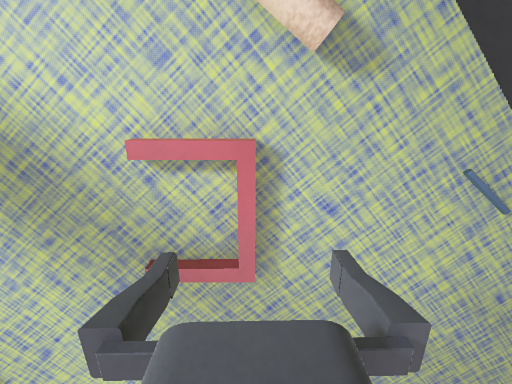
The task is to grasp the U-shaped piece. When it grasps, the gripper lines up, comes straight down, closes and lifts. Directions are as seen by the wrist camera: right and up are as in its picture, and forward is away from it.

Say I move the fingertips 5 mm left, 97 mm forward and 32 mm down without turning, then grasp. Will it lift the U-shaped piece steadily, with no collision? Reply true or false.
false

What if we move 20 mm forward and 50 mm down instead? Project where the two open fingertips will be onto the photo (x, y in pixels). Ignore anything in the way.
(186, 329) and (322, 327)

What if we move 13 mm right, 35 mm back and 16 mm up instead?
(183, 253) and (379, 251)
